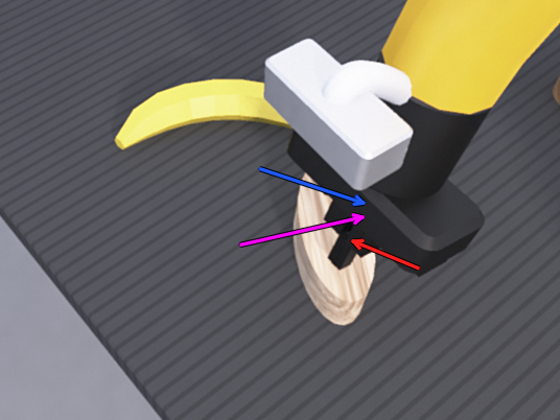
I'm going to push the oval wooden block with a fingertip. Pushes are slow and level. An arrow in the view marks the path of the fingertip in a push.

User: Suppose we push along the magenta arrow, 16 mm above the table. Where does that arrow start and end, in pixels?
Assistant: From (240, 244) to (362, 217)

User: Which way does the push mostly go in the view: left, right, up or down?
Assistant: right

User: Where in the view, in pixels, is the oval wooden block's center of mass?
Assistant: (331, 240)

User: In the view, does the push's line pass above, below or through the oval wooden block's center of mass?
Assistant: Above it

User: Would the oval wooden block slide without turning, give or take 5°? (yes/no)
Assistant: no
